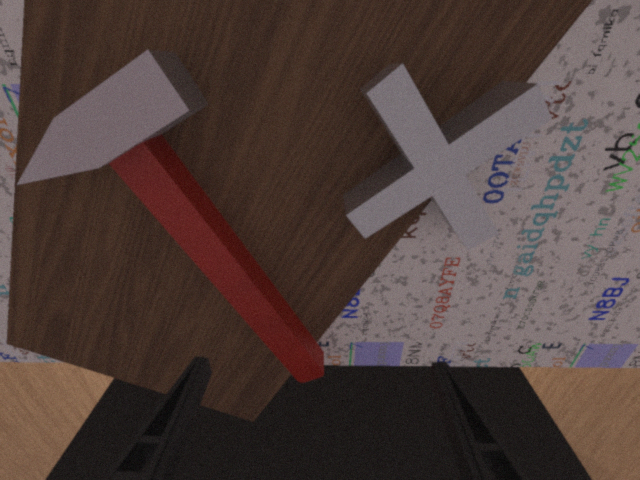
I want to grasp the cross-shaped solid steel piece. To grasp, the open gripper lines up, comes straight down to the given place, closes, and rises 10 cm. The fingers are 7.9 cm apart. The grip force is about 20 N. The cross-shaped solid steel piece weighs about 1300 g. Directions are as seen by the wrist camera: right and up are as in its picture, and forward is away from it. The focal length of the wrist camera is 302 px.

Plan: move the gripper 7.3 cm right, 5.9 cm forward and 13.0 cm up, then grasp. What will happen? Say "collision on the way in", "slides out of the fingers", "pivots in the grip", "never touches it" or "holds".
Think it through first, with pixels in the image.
Open fingertips: (380, 88) and (522, 90)
Their height above the table: 1.9 cm
Way in: a finger hits the cross-shaped solid steel piece at (537, 100).
Answer: collision on the way in

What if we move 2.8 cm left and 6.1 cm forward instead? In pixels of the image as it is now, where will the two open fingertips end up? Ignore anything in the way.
(201, 319) and (341, 322)

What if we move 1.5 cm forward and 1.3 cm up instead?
(223, 317) and (416, 321)

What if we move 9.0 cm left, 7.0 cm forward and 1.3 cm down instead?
(102, 337) and (235, 340)

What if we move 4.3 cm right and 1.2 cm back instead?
(332, 379) and (577, 384)

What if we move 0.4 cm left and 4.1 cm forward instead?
(233, 330) and (391, 333)

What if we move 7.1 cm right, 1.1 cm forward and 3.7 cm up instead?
(399, 261) and (599, 264)

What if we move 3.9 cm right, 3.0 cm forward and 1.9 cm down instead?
(319, 378) and (491, 382)
